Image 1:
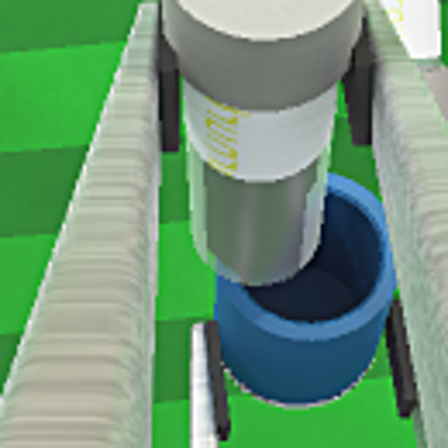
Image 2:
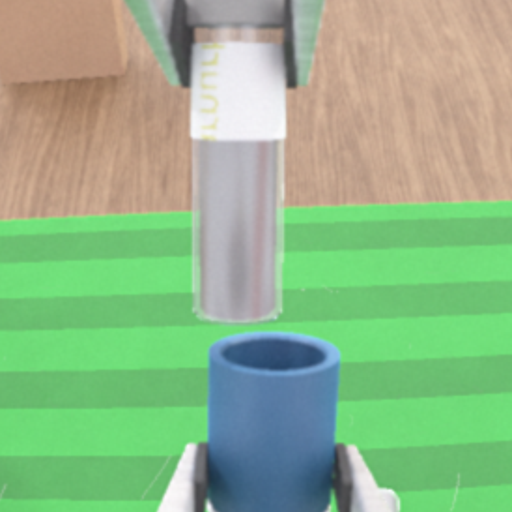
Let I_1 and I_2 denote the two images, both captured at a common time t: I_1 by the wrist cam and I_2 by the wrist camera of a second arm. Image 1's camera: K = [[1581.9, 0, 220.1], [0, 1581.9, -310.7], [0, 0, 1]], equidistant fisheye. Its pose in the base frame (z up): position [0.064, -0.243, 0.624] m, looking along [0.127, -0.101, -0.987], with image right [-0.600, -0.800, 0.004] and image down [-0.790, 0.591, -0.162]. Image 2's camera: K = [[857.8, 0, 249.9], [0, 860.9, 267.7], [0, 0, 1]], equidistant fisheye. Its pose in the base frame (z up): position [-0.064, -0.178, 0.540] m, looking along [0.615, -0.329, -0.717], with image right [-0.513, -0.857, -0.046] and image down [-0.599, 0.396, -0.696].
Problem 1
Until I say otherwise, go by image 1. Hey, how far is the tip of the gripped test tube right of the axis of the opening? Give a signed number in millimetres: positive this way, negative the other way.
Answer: -7.3
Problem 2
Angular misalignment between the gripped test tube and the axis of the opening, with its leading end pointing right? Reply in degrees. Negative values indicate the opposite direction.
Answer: 1
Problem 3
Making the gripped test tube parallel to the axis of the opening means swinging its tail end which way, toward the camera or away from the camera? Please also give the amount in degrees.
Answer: 0°
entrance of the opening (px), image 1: (308, 253)
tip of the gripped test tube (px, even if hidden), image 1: (255, 229)
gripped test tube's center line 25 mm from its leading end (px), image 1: (258, 146)
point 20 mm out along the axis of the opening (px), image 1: (318, 194)
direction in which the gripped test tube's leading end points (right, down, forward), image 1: [0.01, 0.68, 0.74]
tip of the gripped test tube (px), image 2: (237, 315)
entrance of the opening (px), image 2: (274, 351)
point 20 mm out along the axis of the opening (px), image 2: (277, 247)
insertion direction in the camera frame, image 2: [-0.02, 0.97, 0.23]
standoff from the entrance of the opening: 6.6 mm
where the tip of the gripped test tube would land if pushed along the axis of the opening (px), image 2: (236, 348)
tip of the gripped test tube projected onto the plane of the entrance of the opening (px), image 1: (254, 247)
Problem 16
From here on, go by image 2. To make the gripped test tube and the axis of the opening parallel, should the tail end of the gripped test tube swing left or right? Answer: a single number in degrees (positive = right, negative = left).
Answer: 1
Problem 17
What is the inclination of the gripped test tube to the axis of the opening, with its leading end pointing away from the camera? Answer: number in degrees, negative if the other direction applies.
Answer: -1
